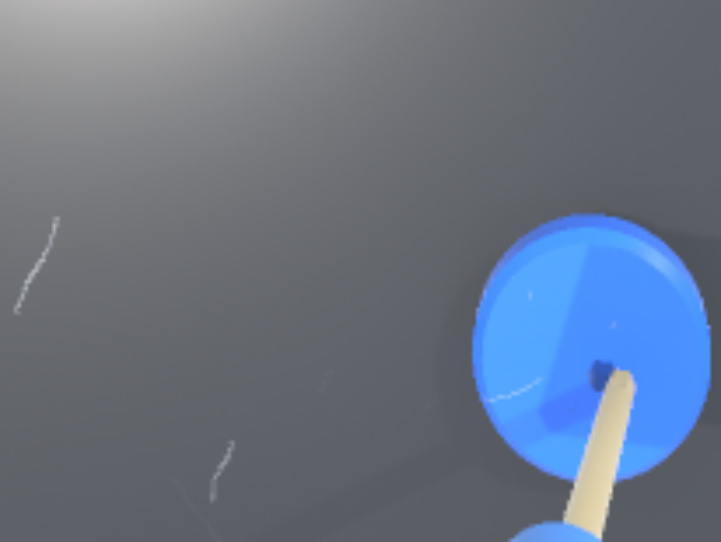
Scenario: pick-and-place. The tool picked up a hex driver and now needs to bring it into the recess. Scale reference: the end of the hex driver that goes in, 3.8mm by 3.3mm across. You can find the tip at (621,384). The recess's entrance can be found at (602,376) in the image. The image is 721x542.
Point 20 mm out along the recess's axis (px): (602,469)
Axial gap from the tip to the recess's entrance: 0.6 mm
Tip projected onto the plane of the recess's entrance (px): (621,381)
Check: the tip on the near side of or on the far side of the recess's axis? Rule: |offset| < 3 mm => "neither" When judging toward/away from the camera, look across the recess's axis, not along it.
neither
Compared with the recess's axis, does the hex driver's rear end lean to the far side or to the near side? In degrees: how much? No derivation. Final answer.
Near side, 15.1°
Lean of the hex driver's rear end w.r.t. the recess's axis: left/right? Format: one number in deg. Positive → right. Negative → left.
-4.5
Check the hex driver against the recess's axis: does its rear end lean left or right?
Left
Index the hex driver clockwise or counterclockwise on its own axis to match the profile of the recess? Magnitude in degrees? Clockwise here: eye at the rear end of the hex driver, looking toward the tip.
Can't tell exactly from this view: somewhere between 10.0° clockwise and 19.0° counterclockwise. I'd look again from closer, or from another side.
